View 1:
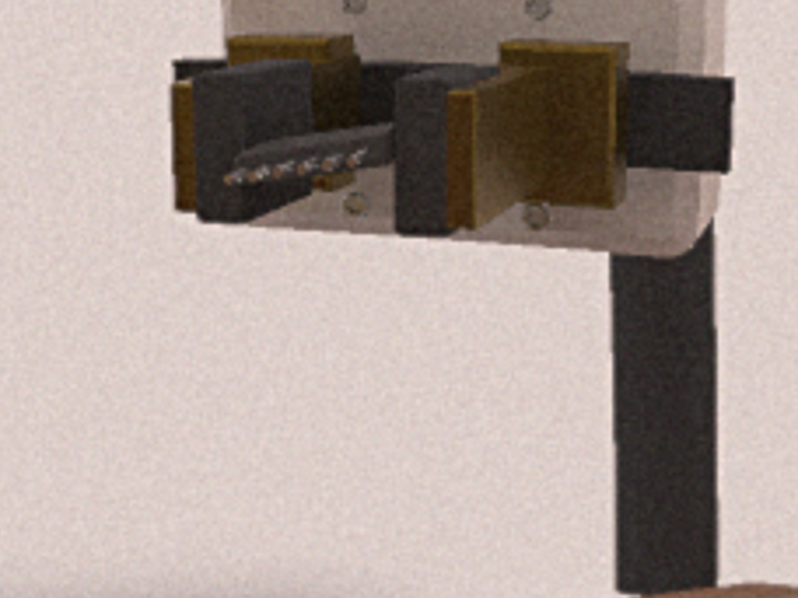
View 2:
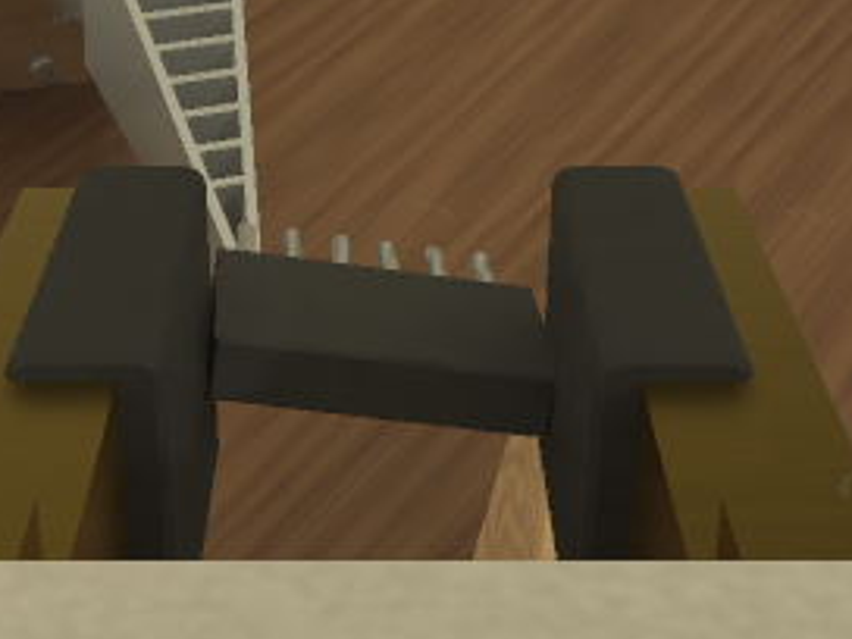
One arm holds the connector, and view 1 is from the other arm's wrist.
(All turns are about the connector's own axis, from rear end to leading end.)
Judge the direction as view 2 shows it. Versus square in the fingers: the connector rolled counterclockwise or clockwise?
Clockwise
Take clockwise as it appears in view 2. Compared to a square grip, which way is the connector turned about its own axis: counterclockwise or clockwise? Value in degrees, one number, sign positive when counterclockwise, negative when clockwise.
-10
